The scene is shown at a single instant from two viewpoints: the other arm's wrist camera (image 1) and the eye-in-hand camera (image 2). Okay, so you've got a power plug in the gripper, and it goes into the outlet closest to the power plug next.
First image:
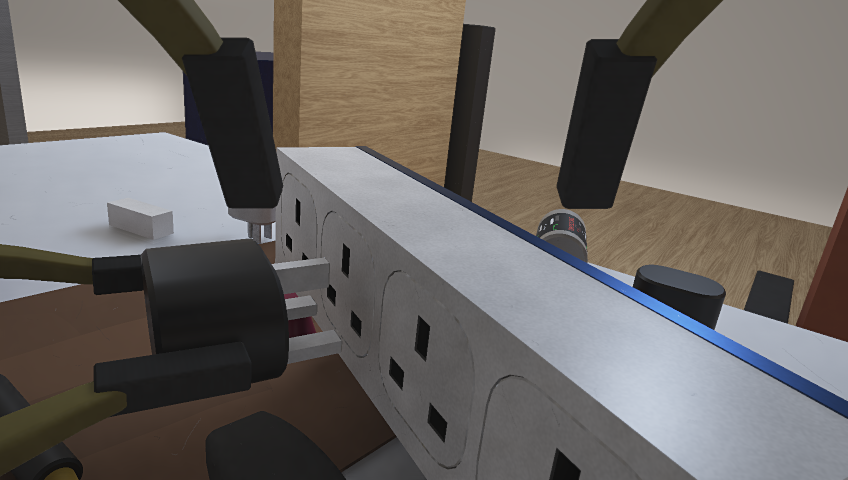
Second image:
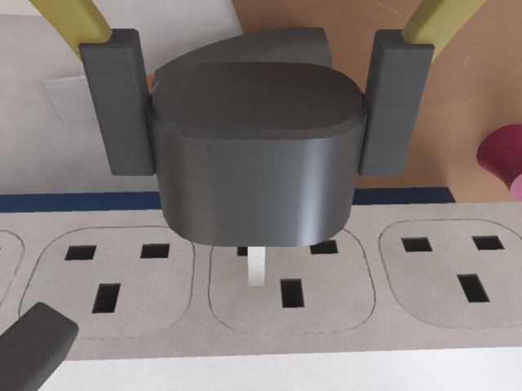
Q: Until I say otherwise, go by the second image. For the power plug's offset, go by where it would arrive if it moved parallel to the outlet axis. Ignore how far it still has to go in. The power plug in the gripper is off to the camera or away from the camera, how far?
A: To the camera, 2.2 mm.
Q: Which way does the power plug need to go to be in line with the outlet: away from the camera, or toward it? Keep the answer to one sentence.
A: It needs to go away from the camera.
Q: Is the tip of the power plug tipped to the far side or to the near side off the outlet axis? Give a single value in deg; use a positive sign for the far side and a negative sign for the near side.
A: -1.3
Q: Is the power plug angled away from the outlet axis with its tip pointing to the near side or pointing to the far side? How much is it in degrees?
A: 1.3° to the near side
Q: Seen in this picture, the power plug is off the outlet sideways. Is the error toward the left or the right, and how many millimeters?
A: Toward the left, 9.4 mm
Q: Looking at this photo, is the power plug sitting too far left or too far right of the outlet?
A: It's sitting too far left.
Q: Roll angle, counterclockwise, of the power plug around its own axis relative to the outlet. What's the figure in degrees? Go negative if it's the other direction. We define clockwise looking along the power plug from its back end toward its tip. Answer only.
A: -1.9
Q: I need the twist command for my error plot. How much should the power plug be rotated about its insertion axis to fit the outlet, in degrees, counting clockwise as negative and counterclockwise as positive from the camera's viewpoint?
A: 1.9°
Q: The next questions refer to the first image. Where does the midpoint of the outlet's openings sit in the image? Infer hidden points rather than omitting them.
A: (344, 282)
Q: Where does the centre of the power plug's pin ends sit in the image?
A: (327, 294)
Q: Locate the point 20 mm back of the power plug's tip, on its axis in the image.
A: (259, 305)
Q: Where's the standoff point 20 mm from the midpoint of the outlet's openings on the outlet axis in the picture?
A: (283, 290)
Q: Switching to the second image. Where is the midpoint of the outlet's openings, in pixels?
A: (289, 271)
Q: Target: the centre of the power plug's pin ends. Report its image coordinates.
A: (256, 254)
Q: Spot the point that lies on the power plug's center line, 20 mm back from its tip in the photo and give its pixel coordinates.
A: (256, 197)
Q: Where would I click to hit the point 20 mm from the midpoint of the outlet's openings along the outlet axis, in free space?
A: (293, 221)
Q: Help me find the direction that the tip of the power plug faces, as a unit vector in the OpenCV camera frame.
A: [-0.01, 0.76, 0.65]
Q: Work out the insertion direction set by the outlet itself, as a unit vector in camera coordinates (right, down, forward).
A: [0.00, 0.75, 0.66]
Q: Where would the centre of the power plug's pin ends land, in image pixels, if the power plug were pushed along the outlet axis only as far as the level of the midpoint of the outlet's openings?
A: (256, 276)
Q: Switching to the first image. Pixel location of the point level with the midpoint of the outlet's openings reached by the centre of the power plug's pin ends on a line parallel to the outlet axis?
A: (356, 290)
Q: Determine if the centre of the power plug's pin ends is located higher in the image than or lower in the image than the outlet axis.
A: lower
